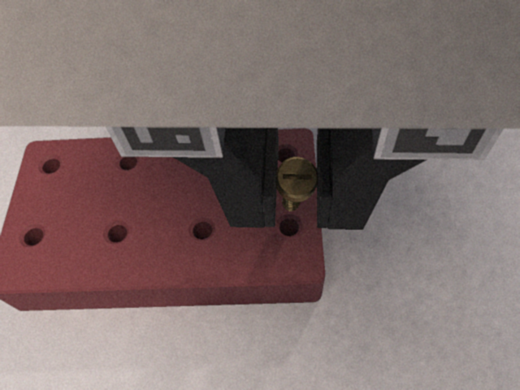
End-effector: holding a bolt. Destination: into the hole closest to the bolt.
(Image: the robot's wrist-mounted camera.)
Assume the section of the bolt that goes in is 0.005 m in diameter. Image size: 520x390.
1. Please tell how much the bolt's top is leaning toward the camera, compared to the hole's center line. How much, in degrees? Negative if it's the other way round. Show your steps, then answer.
If it were straight, the bolt would be seen about 30° from end-on
It's seen about 14° from end-on
Its top leans 30 - 14 = 16° toward the camera, so its tip points away from the camera
Final answer: 16
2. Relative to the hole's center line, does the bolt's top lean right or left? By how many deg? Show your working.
Tip at [290, 202]
20 mm back along its center line: [295, 182]
If it were straight, that would be at [290, 160]
The difference has a component of 4.9 px right
At about 4.29 px/mm, that's 4.9 / 4.29 = 1.1 mm
Its top leans asin(1.1 / 20) = 3° that way, so its tip points left
Final answer: 3° right
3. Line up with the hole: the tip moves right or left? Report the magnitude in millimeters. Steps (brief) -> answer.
Tip at [290, 202], hole at [289, 225]
Gap along the axis ≈ 6.6 mm
Pushed straight in, it lands at [290, 214]
Its miss has a component of 1.9 px right
Scale that way ≈ 3.54 px/mm
Offset = 1.9 / 3.54 = 0.5 mm
Final answer: 0.5 mm left
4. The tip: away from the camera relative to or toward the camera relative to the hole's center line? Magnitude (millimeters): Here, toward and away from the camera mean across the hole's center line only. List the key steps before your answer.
Tip at [290, 202], hole at [289, 225]
Gap along the axis ≈ 6.6 mm
Pushed straight in, it lands at [290, 214]
Its miss has a component of 11.8 px away from the camera
Scale that way ≈ 3.14 px/mm
Offset = 11.8 / 3.14 = 3.8 mm
Final answer: 3.8 mm away
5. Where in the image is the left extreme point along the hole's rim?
[279, 225]
